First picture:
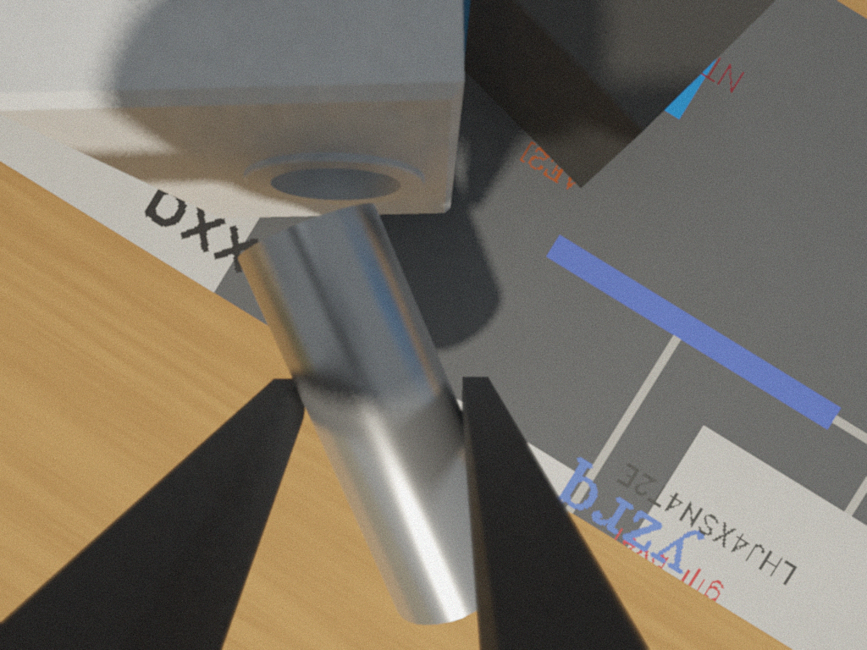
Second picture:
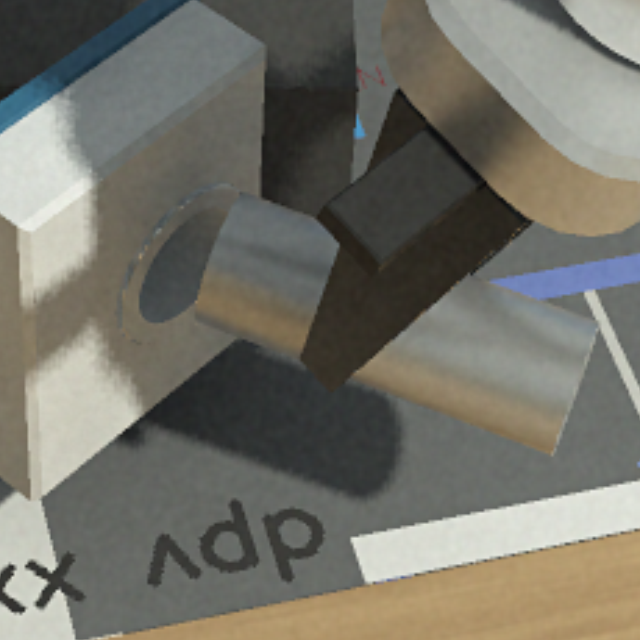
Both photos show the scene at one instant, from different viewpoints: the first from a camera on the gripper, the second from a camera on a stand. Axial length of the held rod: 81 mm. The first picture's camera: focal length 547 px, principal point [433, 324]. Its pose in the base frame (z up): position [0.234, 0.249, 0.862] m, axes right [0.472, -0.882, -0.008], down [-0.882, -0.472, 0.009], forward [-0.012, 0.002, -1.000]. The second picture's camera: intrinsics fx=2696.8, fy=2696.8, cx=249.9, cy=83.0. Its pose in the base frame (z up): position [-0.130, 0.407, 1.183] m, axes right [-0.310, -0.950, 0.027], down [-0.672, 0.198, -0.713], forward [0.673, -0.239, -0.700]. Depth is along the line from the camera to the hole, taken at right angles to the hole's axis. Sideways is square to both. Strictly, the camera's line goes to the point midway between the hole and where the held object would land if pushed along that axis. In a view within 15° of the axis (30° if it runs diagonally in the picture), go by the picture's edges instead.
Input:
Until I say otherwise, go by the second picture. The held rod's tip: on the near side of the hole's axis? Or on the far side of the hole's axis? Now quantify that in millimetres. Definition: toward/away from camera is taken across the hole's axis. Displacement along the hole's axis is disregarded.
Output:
15 mm to the near side

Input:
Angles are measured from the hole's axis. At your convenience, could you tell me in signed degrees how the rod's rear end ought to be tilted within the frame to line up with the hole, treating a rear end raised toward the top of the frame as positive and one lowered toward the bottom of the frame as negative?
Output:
-15°

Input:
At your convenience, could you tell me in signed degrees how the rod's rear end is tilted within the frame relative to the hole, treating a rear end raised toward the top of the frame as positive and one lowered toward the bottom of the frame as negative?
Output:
+15°

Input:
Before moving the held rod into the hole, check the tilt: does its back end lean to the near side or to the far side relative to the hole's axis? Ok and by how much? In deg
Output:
17° to the far side

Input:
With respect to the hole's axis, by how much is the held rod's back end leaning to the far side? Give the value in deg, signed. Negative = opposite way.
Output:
17
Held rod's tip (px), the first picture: [308, 232]
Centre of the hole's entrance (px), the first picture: [337, 186]
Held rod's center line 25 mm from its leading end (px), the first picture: [356, 343]
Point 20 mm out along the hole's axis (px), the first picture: [339, 271]
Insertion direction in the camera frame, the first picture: [-0.02, -1.00, -0.01]
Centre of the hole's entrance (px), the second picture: [186, 265]
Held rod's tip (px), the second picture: [221, 257]
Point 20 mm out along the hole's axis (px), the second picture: [252, 313]
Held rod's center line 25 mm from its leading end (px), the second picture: [329, 297]
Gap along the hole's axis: 13 mm
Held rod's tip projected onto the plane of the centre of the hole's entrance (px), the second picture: [176, 225]
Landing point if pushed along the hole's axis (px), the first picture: [306, 167]
